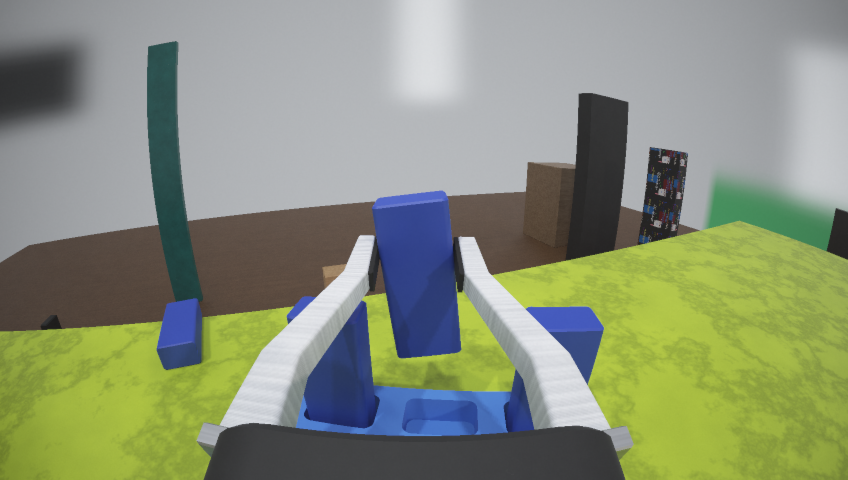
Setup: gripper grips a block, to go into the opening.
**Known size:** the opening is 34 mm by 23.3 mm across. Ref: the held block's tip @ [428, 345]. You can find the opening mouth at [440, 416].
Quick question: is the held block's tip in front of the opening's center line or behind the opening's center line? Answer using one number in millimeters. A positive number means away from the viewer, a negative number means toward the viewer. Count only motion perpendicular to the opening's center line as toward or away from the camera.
22.7
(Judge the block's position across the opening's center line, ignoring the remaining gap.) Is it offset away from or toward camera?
Away
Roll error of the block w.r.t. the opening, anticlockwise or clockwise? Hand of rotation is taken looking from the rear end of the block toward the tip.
Anticlockwise
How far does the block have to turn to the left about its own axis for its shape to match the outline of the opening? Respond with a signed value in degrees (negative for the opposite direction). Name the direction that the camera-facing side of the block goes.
6
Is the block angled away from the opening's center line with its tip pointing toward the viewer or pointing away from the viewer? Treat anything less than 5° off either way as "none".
none
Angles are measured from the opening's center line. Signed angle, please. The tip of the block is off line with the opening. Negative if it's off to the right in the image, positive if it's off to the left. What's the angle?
-7°
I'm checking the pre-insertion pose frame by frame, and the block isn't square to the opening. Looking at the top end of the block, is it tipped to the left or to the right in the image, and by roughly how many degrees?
To the left, about 7°
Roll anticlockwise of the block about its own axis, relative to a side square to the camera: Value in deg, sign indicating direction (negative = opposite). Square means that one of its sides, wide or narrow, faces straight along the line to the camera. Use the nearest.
-3
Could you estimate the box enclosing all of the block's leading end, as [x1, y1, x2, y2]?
[399, 332, 460, 358]
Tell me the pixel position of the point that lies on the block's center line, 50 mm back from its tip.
[416, 246]
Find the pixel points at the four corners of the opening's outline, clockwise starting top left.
[407, 397], [476, 400], [478, 436], [400, 432]
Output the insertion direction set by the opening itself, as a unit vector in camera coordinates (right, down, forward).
[0.00, 0.95, 0.30]
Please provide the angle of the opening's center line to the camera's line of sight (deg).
44°
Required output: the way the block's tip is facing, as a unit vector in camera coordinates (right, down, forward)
[0.11, 0.94, 0.31]
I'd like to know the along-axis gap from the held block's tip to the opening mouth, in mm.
25.3 mm
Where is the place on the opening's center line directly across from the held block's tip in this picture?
[442, 375]
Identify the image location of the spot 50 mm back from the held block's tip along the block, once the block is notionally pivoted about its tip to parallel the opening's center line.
[430, 245]
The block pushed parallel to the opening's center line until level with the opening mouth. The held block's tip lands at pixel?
[428, 384]
